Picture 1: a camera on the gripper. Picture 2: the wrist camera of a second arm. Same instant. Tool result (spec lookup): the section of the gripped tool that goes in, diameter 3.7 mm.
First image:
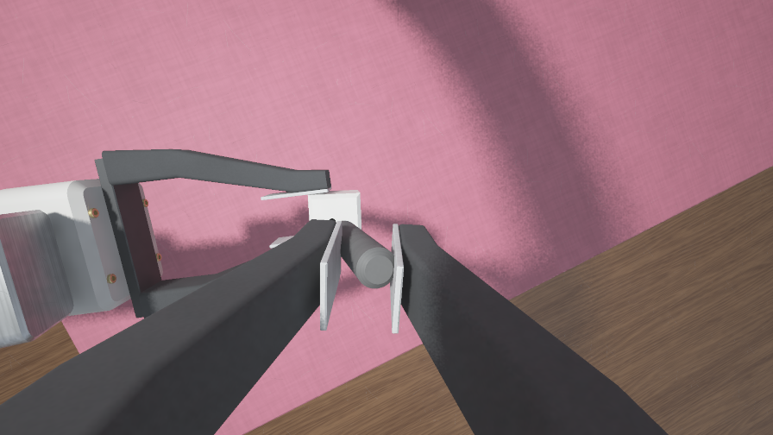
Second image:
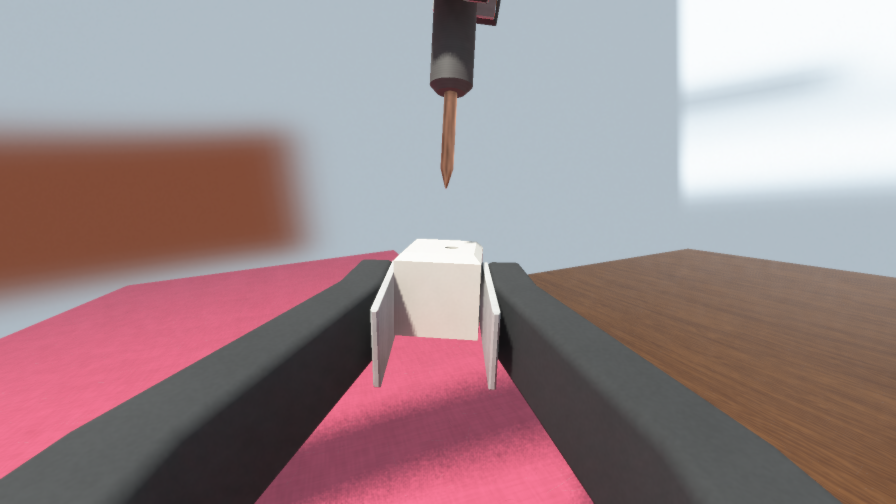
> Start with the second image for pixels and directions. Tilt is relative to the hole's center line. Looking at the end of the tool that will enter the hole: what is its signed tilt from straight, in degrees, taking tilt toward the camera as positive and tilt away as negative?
9.9°

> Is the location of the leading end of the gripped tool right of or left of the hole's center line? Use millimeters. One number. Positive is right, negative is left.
-2.2

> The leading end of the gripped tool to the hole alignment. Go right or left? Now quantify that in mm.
2.2 mm right

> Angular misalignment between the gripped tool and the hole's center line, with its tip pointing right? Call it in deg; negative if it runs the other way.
-1.3

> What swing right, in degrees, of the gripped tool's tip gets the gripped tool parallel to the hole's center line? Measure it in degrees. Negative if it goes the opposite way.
1.3
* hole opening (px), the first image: [332, 222]
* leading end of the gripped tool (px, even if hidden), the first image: [331, 223]
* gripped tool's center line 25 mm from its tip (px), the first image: [341, 233]
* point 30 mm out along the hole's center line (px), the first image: [331, 233]
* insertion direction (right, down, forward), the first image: [-0.15, -0.17, 0.97]
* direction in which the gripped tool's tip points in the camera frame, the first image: [-0.32, -0.17, 0.93]
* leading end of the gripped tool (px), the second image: [445, 188]
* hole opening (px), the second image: [452, 247]
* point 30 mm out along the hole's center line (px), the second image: [455, 141]
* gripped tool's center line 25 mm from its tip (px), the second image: [450, 99]
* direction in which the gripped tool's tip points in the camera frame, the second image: [-0.05, 1.00, 0.03]
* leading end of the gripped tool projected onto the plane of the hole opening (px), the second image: [444, 247]
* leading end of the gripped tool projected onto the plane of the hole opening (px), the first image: [331, 218]
